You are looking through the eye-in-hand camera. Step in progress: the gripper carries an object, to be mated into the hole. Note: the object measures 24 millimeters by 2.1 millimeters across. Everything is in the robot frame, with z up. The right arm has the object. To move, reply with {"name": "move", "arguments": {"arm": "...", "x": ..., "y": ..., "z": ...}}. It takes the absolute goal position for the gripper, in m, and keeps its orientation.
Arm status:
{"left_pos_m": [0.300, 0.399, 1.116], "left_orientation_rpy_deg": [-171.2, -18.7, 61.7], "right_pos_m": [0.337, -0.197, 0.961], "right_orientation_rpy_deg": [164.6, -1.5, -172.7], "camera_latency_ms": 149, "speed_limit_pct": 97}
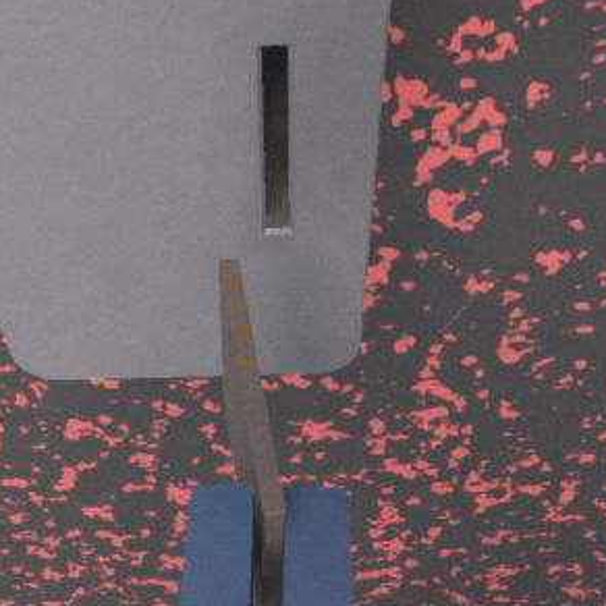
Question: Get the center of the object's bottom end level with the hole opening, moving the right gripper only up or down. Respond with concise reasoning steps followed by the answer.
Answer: Now at [0.337, -0.197, 0.961]
Move by [0.000, 0.000, -0.019]
x: 0.337 + 0.000 = 0.337
y: -0.197 + 0.000 = -0.197
z: 0.961 - 0.019 = 0.942
Answer: {"name": "move", "arguments": {"arm": "right", "x": 0.337, "y": -0.197, "z": 0.942}}
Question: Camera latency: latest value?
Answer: 149 ms
